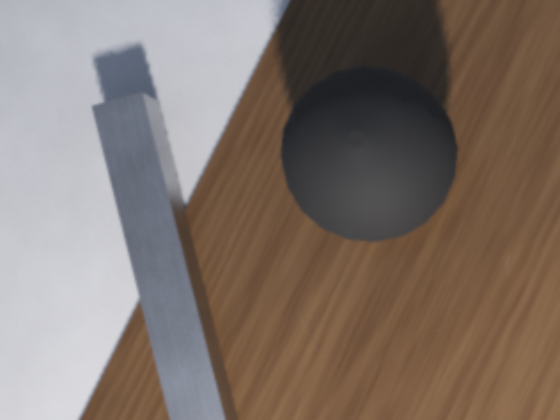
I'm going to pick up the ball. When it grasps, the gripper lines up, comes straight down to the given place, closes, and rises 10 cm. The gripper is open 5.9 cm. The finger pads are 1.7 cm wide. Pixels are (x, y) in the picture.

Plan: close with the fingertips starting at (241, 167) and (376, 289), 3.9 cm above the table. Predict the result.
A finger catches its edge, and pushes it aside.
